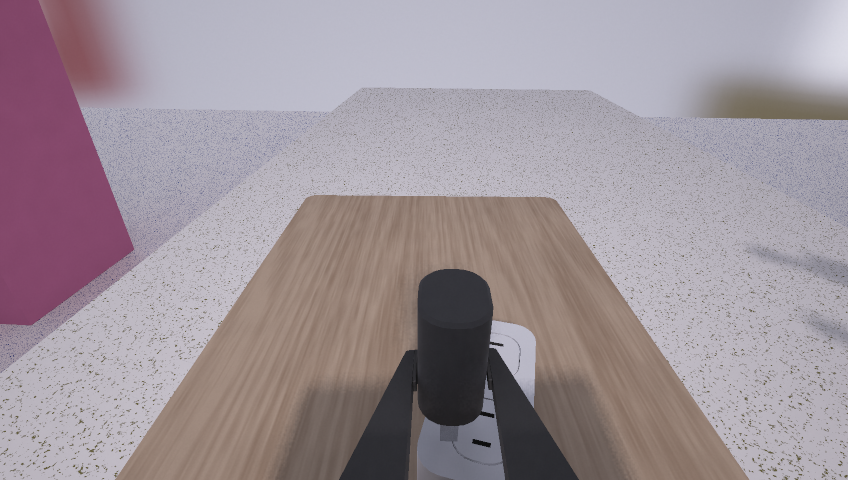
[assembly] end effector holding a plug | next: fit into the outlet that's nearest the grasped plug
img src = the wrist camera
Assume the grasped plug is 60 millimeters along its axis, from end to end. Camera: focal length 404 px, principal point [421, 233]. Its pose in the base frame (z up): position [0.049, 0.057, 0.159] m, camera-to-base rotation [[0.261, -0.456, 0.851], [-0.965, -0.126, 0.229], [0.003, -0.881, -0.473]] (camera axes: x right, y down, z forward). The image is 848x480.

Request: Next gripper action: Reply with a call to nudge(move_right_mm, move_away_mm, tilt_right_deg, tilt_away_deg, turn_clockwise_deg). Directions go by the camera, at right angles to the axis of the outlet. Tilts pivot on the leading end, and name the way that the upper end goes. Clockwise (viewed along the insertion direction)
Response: nudge(13.4, 3.1, 0, 0, 13)
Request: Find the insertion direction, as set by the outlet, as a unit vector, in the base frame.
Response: [0.00, 0.00, -1.00]
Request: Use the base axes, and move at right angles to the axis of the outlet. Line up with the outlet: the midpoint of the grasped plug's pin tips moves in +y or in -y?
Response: -y
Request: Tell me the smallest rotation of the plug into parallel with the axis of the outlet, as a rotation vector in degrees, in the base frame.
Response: [0, 0, 0]
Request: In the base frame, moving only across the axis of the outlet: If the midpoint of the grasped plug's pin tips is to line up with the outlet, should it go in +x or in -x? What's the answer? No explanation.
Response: +x
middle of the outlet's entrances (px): [483, 428]
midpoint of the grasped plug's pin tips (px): [448, 424]
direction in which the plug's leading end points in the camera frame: [0.00, 0.88, 0.47]
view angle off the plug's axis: 37 deg
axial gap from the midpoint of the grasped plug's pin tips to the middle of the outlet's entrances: 3.2 mm
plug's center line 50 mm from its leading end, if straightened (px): [453, 320]
